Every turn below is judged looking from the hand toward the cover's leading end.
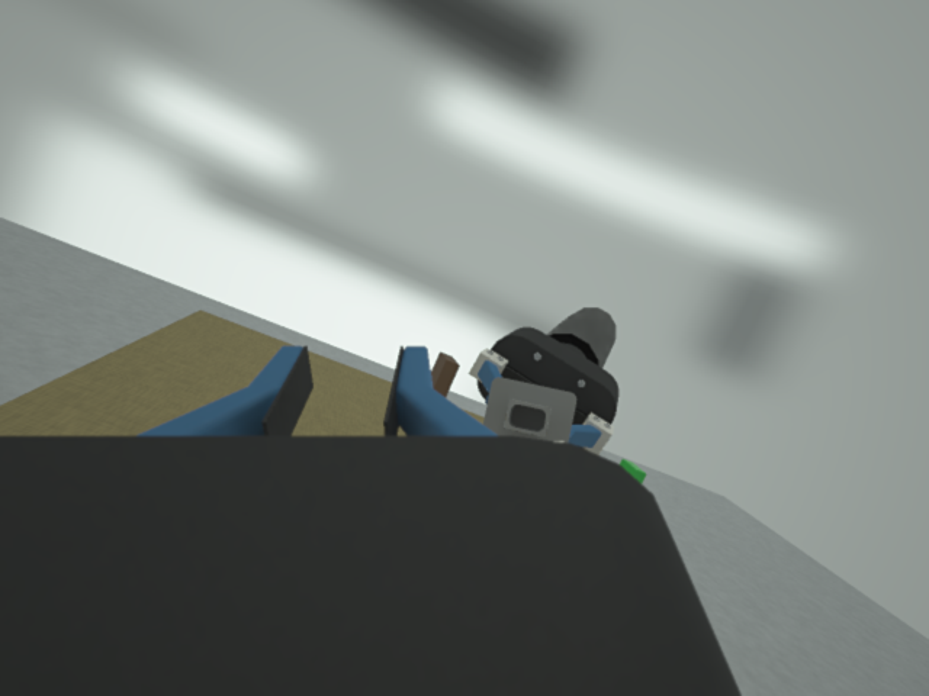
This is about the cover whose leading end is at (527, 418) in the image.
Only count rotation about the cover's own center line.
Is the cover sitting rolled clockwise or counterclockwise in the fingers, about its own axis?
clockwise

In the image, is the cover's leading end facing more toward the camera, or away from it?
toward
